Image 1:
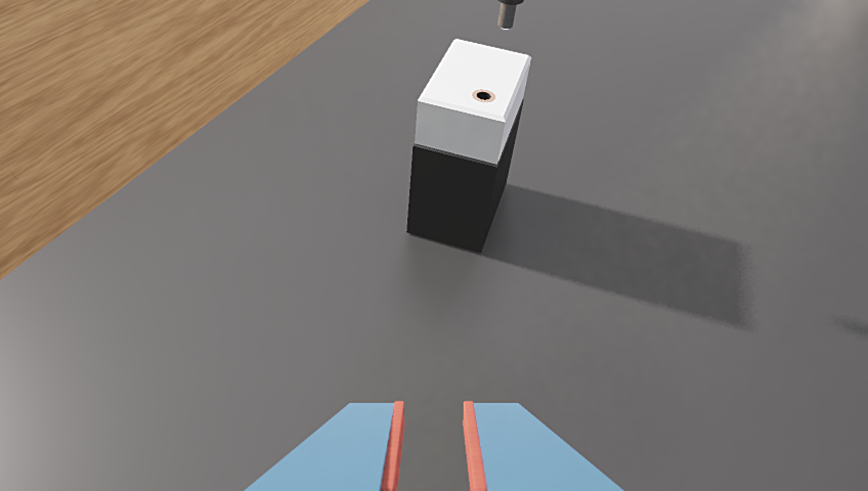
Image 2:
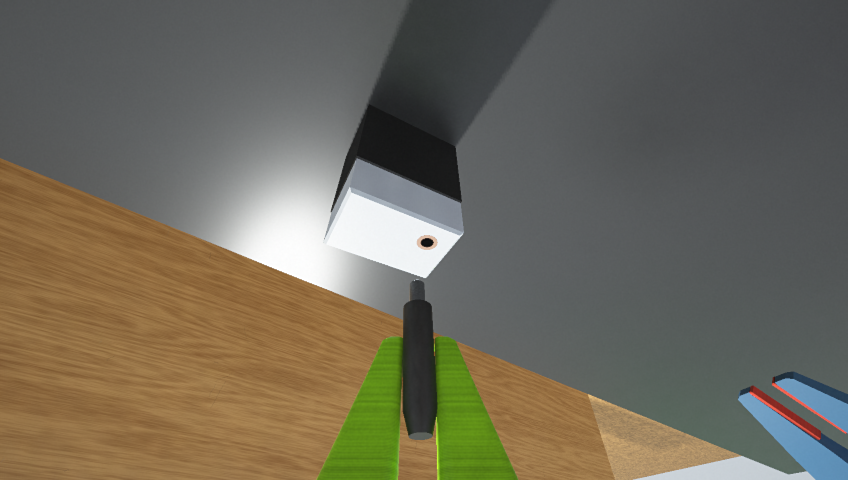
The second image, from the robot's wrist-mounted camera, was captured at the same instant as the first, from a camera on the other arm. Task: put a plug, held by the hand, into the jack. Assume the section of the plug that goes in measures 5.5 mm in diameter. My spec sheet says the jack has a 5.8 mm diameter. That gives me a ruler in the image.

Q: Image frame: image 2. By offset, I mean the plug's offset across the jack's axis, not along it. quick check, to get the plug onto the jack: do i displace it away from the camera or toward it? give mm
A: away from the camera, 5.2 mm

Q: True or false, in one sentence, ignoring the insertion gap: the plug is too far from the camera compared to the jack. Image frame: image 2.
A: False, it is not too far from the camera.

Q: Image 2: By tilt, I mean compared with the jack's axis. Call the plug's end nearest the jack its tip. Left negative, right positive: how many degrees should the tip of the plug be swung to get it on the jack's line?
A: 1.9°

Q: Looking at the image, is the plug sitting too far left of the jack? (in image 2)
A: Yes

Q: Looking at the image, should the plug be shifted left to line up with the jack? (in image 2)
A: No

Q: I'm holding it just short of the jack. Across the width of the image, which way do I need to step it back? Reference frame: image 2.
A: To the right.
